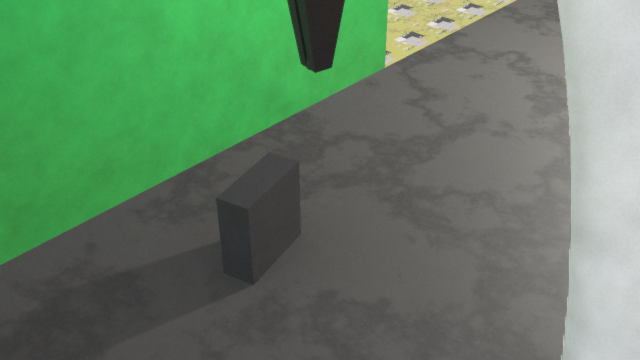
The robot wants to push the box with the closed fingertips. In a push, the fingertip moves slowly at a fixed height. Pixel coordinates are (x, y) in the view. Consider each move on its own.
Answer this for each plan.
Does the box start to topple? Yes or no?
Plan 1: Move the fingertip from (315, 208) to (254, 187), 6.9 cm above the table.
Yes
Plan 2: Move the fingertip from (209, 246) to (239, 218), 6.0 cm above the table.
No
